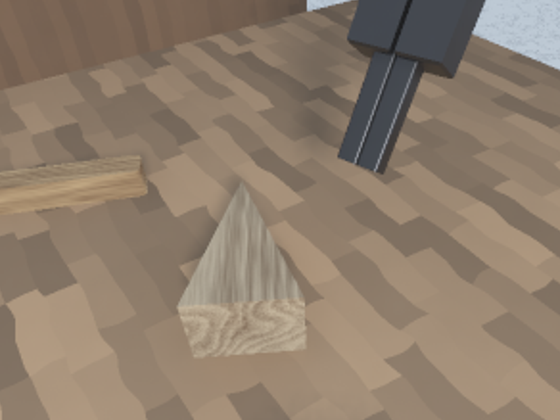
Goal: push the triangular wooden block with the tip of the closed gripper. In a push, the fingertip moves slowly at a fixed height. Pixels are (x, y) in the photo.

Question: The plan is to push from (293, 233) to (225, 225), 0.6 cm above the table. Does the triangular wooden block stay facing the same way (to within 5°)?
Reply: No.
